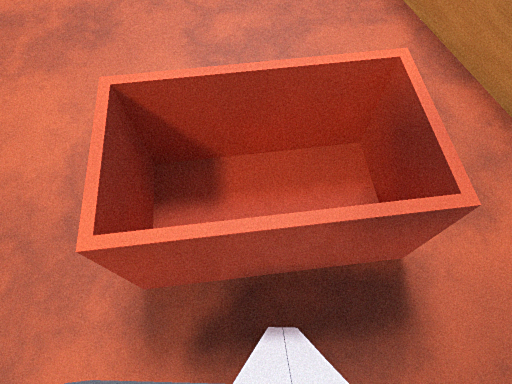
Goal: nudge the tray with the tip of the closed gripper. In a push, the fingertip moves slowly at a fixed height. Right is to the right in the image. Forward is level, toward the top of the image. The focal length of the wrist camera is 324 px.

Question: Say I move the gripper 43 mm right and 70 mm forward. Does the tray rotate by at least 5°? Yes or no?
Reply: Yes
